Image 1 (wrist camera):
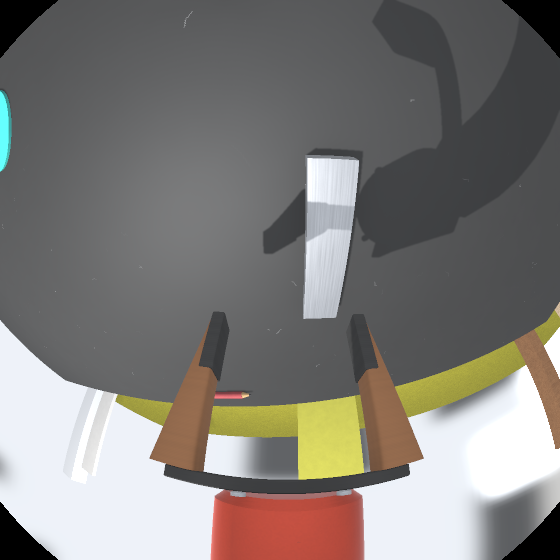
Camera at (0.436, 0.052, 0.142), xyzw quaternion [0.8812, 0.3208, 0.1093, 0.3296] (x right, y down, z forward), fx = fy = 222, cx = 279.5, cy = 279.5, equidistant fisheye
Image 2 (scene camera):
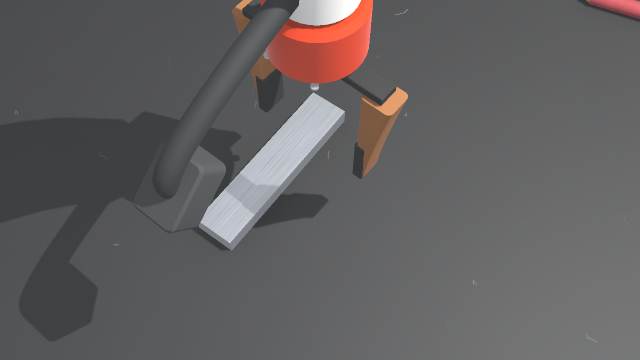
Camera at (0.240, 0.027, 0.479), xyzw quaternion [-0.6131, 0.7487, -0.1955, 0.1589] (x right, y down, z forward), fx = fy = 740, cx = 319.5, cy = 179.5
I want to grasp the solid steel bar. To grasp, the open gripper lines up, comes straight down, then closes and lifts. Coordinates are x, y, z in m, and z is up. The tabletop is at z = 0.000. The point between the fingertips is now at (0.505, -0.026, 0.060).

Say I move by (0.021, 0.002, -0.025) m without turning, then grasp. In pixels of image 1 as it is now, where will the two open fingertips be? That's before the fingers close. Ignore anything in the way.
(260, 304) and (361, 305)

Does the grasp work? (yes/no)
no

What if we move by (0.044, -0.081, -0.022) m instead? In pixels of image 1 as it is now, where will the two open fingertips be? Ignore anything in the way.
(230, 359) and (305, 362)
